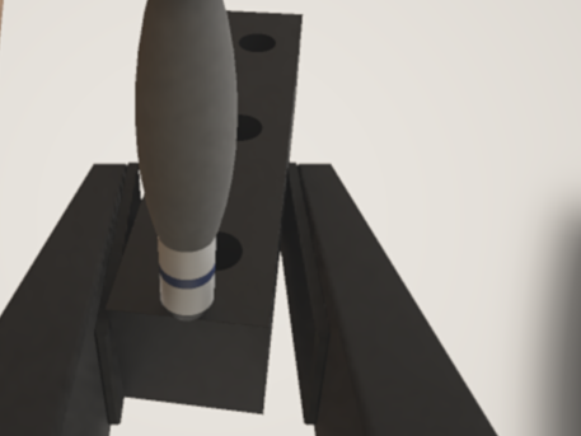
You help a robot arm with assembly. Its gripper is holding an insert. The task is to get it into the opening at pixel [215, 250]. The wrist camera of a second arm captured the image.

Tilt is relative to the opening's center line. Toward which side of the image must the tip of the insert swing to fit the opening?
Right

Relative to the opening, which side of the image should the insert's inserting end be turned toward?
Right

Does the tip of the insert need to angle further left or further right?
Further right

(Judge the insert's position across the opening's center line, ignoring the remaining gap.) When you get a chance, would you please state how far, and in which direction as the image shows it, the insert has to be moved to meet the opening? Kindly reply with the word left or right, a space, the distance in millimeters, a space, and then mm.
right 3.1 mm

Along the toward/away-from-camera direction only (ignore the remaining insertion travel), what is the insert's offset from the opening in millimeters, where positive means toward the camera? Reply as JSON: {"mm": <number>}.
{"mm": 7.4}

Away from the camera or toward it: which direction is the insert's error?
Toward the camera.

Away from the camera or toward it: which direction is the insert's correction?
Away from the camera.

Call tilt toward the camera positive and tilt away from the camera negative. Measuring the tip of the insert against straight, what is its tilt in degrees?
+2°
